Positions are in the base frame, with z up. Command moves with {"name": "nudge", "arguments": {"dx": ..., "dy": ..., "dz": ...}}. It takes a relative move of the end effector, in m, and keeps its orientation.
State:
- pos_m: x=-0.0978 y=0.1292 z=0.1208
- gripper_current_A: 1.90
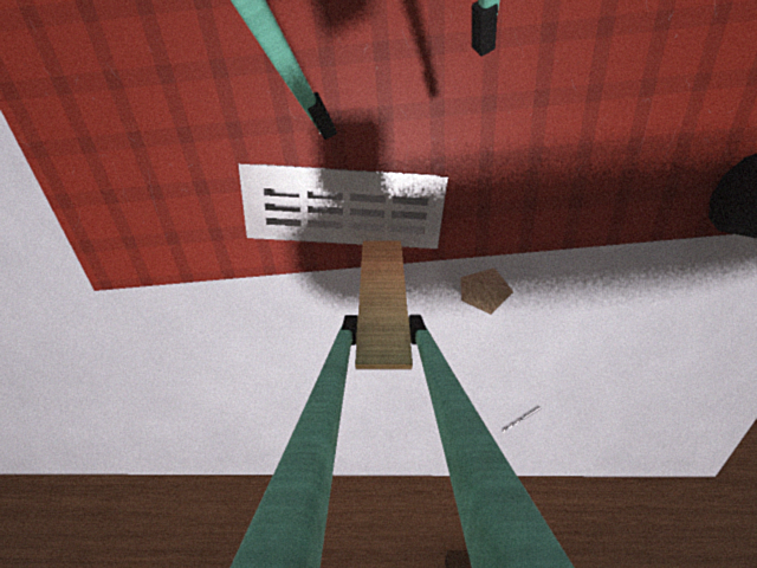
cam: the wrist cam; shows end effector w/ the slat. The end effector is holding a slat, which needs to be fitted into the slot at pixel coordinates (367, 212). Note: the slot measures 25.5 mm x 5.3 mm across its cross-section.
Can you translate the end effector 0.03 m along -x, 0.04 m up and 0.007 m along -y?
{"name": "nudge", "arguments": {"dx": -0.0300, "dy": -0.0070, "dz": 0.0400}}

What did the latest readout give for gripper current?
1.90 A
